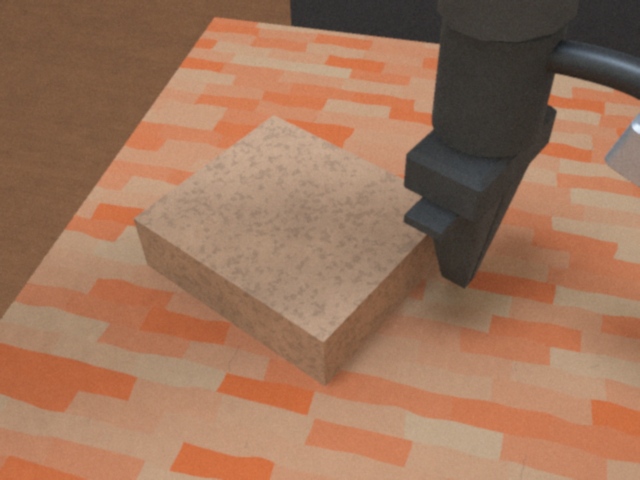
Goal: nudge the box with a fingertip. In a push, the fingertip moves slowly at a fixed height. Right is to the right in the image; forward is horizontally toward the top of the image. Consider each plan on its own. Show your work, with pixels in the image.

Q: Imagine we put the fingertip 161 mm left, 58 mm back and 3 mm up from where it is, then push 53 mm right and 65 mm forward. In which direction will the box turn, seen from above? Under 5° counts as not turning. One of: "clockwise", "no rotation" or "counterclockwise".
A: Center of mass: (296, 235)
Path: (163, 365) to (270, 269)
Looking along the push, its line passes 1 mm right of the center of mass.
That leaves almost no lever to turn it.
Answer: no rotation

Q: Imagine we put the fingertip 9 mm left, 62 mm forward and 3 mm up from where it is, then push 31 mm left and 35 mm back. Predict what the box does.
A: Center of mass: (296, 235)
Path: (430, 200) to (384, 241)
Looking along the push, its line passes 39 mm left of the center of mass.
Pushing on the left turns it clockwise.
Answer: It slides, and turns clockwise by about 15° (seen from above).
